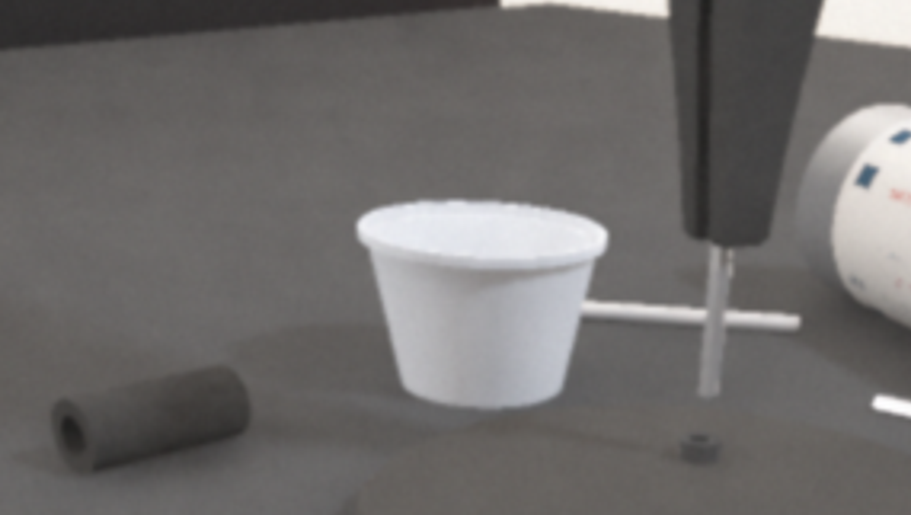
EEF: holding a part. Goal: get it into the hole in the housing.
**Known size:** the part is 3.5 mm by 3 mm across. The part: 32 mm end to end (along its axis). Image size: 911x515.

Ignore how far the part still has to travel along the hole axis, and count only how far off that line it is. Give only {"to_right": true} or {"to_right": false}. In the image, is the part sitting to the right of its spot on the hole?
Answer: {"to_right": true}
